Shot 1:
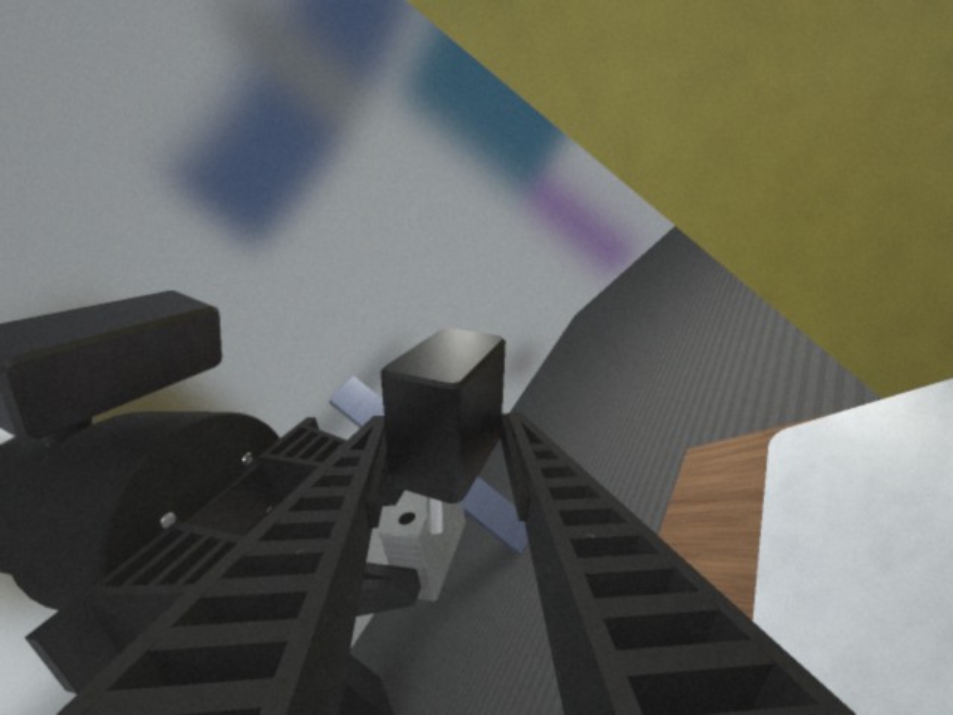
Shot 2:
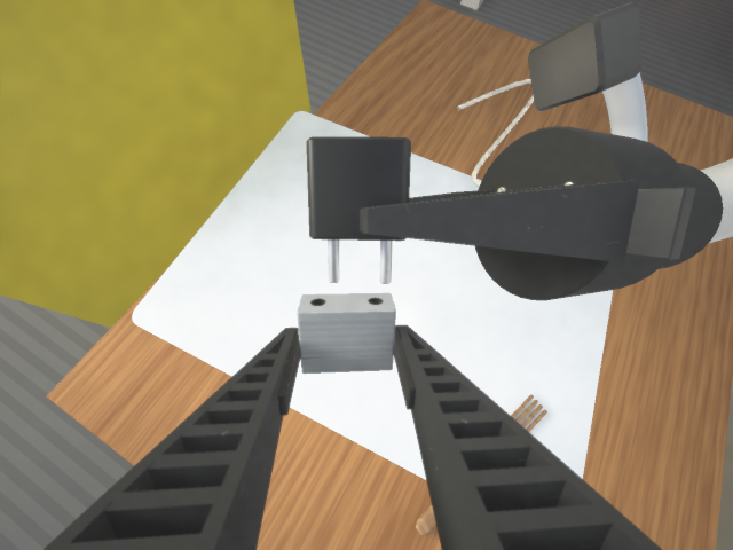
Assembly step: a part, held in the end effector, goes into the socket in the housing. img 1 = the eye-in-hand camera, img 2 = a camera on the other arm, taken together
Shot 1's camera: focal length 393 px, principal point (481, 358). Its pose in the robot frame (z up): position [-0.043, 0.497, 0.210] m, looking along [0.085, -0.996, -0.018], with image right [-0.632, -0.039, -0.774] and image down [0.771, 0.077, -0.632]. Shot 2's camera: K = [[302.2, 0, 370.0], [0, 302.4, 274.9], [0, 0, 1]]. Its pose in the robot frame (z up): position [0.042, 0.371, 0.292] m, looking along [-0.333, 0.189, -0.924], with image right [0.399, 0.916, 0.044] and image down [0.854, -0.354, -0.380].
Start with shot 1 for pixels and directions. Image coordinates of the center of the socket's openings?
(419, 495)
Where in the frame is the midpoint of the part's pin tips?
(450, 505)
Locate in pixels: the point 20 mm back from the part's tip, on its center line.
(450, 447)
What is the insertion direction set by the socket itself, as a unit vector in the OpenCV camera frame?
[0.16, 0.93, 0.34]
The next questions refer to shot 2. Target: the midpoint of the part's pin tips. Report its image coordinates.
(359, 282)
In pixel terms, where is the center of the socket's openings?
(347, 301)
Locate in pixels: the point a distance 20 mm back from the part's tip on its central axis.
(359, 227)
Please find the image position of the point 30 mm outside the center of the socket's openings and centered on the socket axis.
(346, 211)
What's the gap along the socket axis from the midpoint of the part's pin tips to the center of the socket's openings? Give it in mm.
1.2 mm
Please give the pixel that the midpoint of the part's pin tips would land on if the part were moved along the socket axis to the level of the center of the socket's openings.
(359, 285)
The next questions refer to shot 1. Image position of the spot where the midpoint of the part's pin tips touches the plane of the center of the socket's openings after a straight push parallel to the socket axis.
(451, 508)
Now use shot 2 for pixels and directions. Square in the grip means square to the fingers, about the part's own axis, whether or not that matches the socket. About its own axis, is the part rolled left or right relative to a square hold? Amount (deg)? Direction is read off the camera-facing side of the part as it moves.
26 degrees left
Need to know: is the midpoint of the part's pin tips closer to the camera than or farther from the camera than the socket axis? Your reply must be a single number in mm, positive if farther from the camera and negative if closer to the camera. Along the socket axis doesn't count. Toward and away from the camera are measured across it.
12.4
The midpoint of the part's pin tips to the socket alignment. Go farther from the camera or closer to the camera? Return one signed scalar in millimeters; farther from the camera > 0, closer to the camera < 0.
-12.4
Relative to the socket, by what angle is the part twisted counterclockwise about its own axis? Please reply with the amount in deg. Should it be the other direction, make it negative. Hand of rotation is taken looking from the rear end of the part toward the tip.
-7
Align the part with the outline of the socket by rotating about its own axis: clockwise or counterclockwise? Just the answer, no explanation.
counterclockwise
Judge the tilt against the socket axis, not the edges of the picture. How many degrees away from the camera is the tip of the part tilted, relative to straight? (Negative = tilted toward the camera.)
-11°
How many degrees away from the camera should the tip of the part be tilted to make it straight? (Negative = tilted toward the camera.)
11°
